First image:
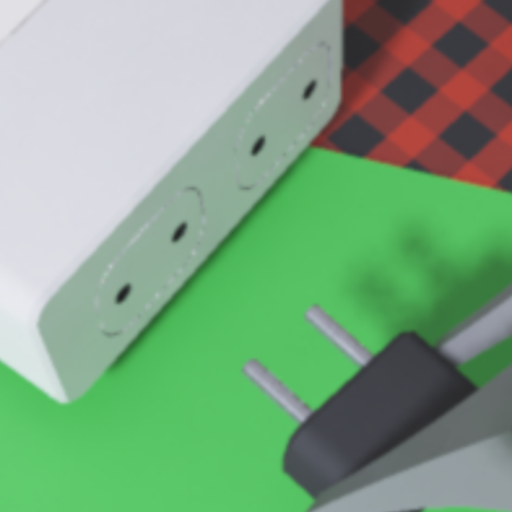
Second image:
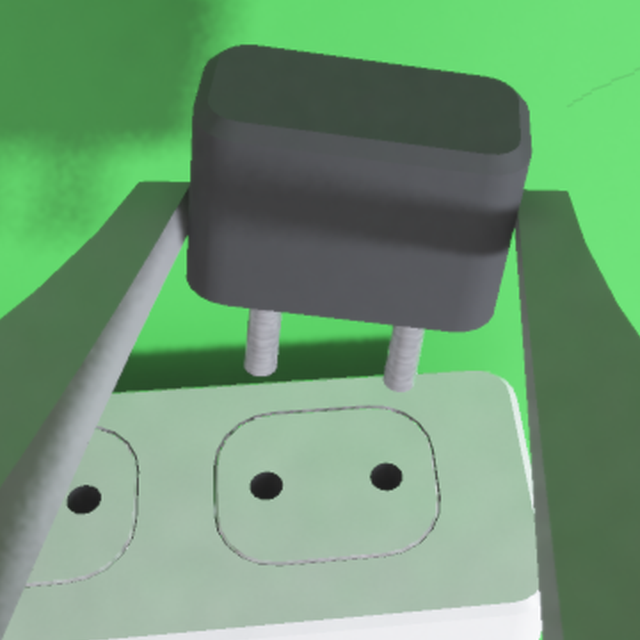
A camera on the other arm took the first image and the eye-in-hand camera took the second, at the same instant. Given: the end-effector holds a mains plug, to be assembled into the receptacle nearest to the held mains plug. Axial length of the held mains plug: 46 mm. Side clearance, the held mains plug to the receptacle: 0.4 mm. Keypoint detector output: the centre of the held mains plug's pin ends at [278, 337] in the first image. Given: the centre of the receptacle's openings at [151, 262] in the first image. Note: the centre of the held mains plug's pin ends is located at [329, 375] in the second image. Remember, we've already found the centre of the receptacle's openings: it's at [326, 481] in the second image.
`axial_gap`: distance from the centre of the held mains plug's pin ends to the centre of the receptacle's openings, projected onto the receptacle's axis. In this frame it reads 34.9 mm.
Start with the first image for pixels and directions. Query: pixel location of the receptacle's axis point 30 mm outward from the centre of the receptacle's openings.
[261, 337]

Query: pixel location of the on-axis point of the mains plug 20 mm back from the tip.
[349, 400]

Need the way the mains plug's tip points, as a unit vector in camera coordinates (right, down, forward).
[-0.73, -0.66, 0.14]

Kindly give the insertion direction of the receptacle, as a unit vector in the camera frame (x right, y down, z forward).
[-0.81, -0.56, 0.20]

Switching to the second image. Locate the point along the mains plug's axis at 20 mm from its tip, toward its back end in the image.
[344, 266]

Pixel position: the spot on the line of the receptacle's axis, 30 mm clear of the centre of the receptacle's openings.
[326, 363]

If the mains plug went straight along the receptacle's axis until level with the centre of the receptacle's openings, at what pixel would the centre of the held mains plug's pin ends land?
[329, 513]

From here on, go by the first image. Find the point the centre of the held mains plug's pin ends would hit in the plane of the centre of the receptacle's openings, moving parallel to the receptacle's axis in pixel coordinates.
[148, 248]

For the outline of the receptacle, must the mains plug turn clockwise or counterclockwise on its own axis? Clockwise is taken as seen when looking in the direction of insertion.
Counterclockwise

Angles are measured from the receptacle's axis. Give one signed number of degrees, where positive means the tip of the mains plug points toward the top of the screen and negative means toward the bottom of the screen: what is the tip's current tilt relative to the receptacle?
7.5

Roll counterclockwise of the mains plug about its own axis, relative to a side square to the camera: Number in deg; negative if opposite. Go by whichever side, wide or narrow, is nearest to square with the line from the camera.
-27.3

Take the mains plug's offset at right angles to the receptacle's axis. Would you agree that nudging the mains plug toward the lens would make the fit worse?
Yes

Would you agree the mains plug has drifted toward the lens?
Yes

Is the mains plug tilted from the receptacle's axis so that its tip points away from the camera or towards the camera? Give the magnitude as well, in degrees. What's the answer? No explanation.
3.1° towards

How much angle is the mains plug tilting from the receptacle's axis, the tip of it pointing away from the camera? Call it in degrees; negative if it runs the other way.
-3.1
